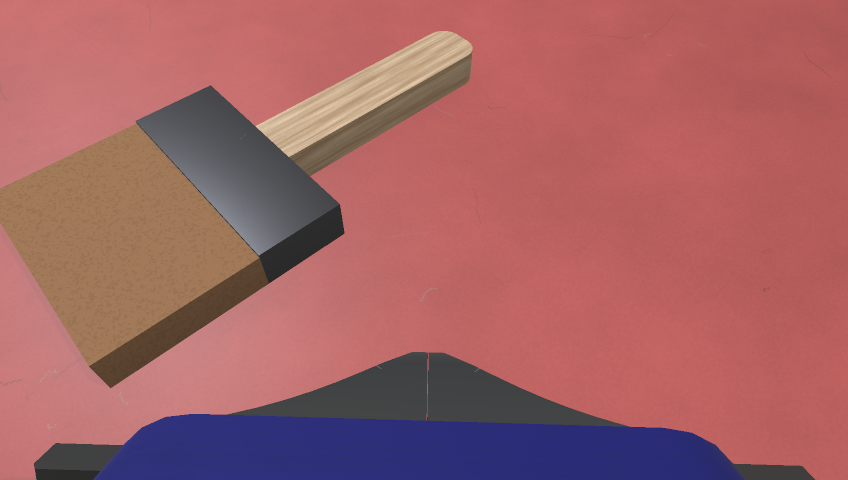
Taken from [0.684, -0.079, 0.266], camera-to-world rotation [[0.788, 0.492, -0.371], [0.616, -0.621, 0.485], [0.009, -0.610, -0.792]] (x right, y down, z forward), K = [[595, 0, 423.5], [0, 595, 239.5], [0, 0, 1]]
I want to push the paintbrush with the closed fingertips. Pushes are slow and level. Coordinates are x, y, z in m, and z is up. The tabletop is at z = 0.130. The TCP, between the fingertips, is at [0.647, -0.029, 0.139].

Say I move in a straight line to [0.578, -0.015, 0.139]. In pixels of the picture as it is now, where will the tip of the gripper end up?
[266, 189]

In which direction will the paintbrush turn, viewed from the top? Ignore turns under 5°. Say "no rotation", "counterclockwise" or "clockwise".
no rotation
